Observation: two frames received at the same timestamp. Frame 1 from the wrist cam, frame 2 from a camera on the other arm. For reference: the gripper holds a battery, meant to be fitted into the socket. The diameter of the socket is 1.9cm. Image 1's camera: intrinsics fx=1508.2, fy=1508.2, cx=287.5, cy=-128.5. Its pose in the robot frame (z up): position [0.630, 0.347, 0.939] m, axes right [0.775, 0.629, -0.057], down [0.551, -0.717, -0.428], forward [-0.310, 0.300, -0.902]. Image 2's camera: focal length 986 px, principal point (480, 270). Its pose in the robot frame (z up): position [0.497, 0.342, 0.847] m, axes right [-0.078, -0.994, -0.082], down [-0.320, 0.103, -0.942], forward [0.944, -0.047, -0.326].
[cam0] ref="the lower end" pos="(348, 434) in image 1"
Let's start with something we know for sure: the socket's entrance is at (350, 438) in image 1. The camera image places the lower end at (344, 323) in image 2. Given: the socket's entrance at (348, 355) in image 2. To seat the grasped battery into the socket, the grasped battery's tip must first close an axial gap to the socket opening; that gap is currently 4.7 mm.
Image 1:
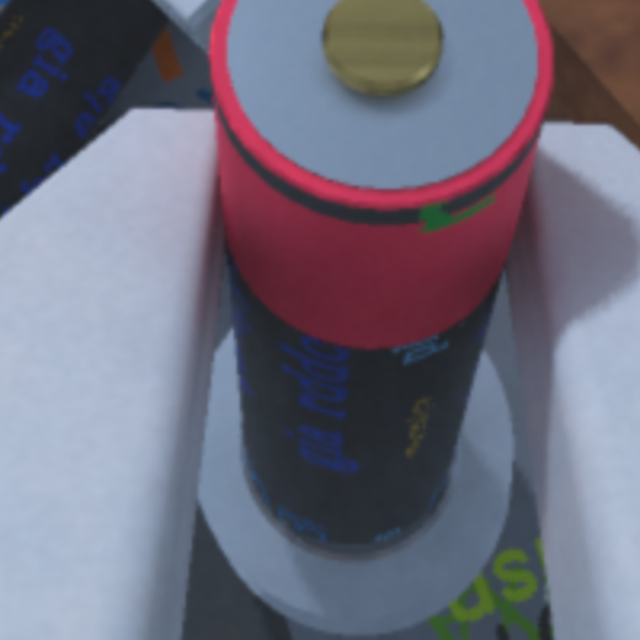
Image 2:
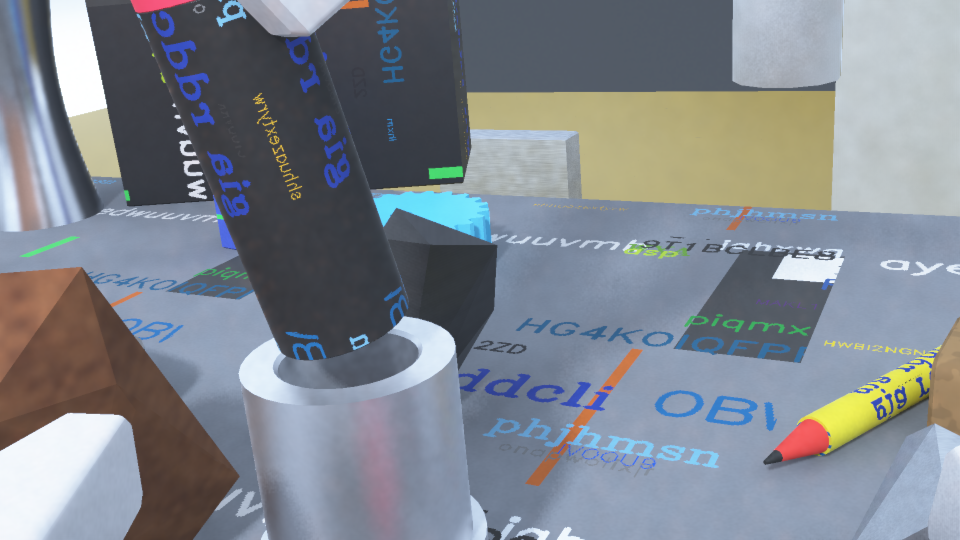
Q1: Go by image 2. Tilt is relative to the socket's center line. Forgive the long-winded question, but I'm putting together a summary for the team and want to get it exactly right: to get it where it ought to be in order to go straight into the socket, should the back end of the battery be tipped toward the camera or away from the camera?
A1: Away
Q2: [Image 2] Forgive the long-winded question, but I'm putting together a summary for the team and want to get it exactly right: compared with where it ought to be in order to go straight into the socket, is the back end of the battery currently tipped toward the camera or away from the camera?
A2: Toward
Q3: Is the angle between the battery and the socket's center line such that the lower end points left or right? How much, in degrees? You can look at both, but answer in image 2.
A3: 12° right
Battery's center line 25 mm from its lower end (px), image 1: (357, 327)
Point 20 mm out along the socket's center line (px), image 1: (345, 416)
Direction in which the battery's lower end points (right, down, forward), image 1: [0.00, 0.61, 0.79]
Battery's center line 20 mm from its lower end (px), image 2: (291, 188)
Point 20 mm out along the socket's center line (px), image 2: (328, 213)
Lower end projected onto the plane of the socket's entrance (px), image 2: (348, 355)
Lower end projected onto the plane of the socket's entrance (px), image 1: (349, 438)
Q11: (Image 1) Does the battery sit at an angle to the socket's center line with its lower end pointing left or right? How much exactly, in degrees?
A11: 3° left
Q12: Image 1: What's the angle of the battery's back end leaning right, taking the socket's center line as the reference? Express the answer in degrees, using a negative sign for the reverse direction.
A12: 3
